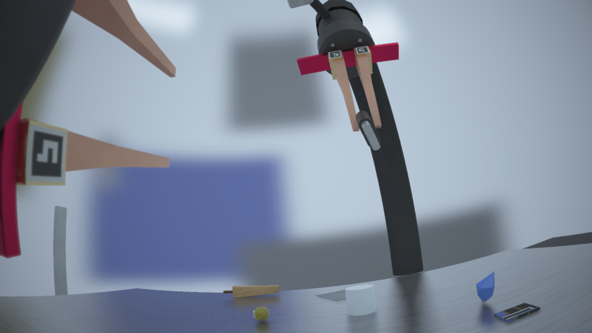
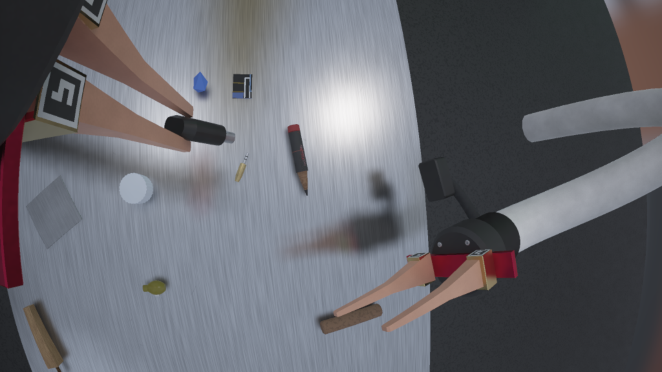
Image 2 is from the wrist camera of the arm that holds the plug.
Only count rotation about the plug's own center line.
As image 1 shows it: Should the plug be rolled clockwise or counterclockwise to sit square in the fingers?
Clockwise

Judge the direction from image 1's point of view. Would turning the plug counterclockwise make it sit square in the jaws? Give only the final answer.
No

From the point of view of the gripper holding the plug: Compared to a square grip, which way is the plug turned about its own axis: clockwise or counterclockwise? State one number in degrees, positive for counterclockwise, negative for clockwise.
-18

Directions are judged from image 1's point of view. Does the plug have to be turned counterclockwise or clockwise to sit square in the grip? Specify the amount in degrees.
Clockwise, 18 degrees
